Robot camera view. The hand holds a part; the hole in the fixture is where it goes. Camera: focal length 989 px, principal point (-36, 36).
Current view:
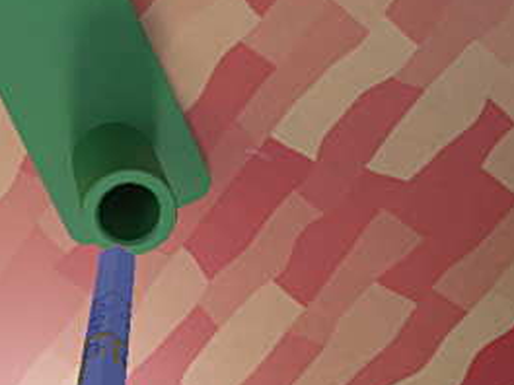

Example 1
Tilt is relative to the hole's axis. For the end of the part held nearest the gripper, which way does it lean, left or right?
left

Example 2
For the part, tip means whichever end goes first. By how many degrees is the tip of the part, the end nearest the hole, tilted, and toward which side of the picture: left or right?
8° to the right

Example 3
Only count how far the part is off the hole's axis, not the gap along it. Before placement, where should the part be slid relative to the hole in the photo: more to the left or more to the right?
It should be slid more to the right.

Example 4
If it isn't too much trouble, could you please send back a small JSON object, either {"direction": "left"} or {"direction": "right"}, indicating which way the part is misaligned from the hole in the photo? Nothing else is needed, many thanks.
{"direction": "left"}

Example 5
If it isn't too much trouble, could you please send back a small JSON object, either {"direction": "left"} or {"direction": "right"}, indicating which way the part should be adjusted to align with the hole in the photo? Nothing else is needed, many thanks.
{"direction": "right"}

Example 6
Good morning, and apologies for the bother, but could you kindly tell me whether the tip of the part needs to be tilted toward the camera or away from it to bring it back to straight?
Toward

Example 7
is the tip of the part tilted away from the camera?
yes

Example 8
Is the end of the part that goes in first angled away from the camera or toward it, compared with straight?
away
